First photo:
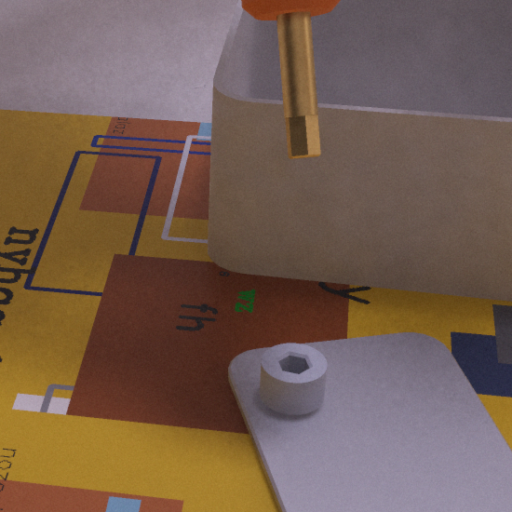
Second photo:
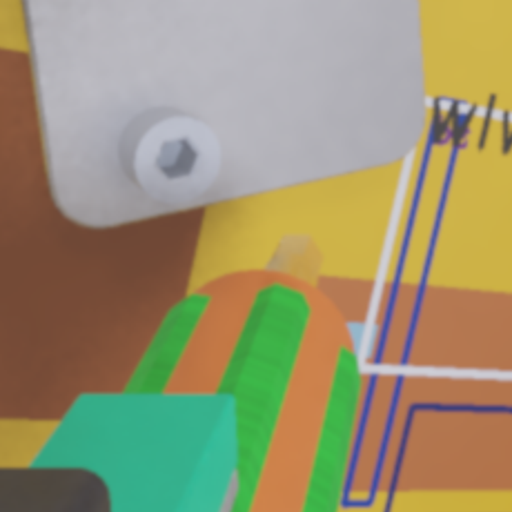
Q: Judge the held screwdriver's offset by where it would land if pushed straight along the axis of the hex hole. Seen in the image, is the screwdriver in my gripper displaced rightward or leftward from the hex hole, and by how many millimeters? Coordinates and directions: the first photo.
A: Leftward, 1.5 mm
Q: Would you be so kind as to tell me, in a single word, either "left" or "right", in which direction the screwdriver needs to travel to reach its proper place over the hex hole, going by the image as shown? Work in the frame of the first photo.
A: right
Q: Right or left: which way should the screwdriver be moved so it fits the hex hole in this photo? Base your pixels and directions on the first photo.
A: right
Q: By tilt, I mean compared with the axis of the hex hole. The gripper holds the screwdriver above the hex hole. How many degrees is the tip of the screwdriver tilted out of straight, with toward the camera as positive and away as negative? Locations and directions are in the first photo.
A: +31°
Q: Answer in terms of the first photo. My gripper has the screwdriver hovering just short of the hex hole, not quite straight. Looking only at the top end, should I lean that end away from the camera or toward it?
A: Toward the camera.
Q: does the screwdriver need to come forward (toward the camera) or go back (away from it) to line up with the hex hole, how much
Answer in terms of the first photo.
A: forward, 2.2 mm
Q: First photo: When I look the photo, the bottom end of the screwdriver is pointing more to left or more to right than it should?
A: right
